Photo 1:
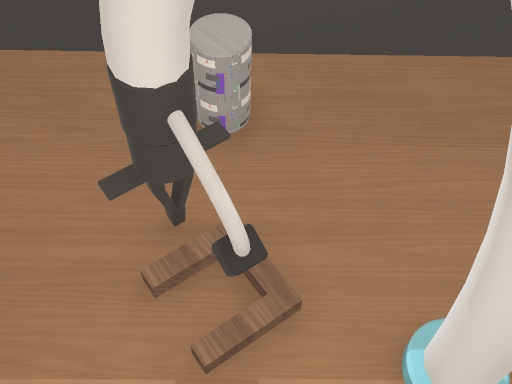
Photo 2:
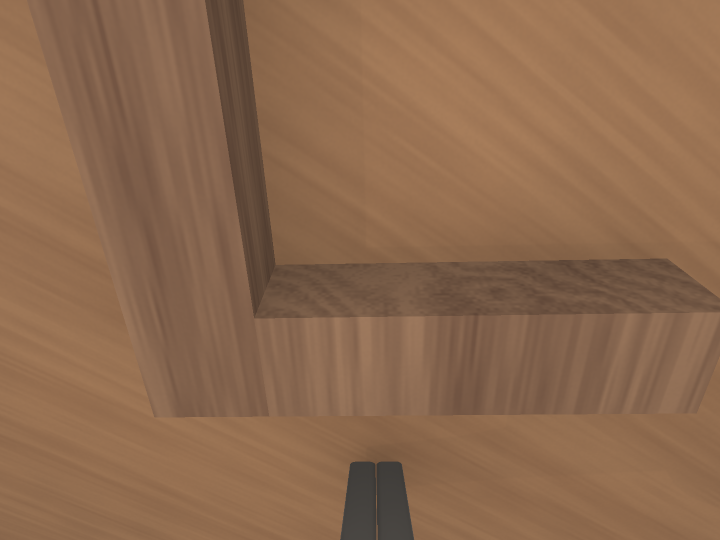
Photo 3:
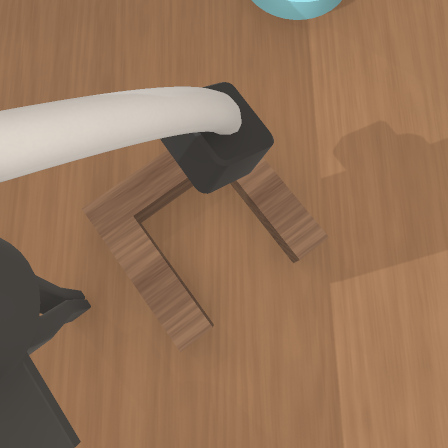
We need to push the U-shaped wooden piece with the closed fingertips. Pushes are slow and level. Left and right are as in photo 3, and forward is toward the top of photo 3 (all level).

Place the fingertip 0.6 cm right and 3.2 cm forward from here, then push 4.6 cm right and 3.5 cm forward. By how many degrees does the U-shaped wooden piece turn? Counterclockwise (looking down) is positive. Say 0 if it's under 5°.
-10
